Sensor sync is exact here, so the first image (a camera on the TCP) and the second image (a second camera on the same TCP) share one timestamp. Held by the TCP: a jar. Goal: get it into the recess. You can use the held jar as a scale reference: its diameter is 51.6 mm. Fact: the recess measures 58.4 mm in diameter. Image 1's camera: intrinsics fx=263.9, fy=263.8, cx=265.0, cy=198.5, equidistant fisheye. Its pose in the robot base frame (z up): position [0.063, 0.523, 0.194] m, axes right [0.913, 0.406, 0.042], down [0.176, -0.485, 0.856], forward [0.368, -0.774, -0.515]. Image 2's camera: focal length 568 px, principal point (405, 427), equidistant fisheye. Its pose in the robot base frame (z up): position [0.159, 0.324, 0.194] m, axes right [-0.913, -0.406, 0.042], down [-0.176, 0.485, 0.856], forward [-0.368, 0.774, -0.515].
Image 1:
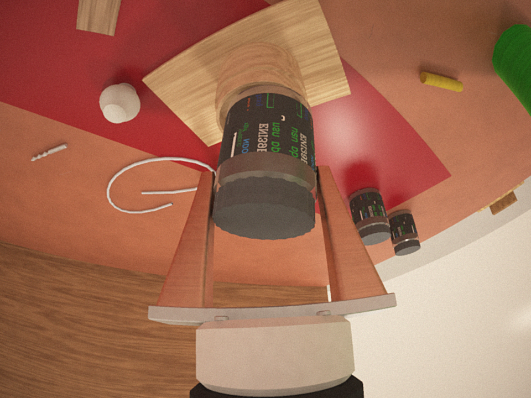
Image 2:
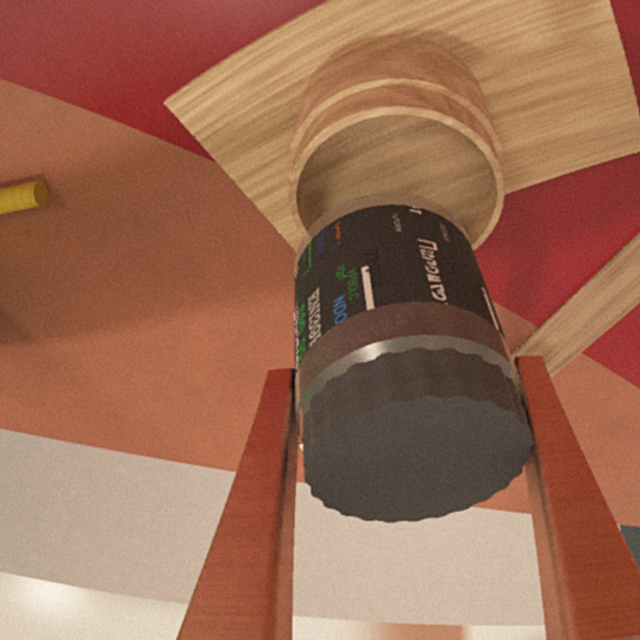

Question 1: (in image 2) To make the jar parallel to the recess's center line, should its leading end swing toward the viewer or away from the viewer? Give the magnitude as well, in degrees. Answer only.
Toward, 5.0 degrees
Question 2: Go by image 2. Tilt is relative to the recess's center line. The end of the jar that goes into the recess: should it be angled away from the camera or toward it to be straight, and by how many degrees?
Toward the camera, 5.0°
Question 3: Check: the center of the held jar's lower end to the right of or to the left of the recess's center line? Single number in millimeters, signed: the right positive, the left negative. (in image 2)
-5
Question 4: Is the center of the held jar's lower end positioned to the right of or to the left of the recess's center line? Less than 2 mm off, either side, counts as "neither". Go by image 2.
Left
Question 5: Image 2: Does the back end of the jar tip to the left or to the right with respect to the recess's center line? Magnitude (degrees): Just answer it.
Right, 5.5 degrees
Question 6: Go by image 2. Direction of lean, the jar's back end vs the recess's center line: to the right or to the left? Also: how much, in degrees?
Right, 5.5 degrees
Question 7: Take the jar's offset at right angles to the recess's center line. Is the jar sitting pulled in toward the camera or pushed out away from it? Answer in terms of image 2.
Pushed out away from the camera, 14 mm.
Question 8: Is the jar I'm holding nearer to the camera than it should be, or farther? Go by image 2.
It's farther than it should be.
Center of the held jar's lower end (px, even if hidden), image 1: (270, 114)
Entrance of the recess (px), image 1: (262, 119)
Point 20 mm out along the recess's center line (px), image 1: (263, 140)
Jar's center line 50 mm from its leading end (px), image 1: (265, 186)
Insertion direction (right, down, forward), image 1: [-0.04, -0.86, 0.51]
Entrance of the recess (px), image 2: (397, 201)
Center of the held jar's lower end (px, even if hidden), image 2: (383, 263)
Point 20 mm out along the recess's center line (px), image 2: (399, 245)
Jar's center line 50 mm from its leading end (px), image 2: (406, 393)
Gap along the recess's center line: 12 mm
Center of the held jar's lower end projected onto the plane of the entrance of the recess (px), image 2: (382, 238)
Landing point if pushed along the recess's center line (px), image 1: (269, 103)
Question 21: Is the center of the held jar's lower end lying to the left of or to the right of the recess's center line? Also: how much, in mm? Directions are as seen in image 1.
Right, 5 mm
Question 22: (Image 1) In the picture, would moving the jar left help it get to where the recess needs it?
Yes
